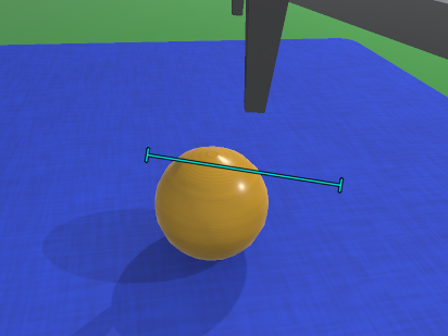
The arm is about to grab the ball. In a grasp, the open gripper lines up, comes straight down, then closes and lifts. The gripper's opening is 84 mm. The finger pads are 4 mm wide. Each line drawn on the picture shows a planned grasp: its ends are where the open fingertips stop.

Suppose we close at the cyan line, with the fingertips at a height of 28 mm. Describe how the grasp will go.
A finger catches its edge, and pushes it aside.
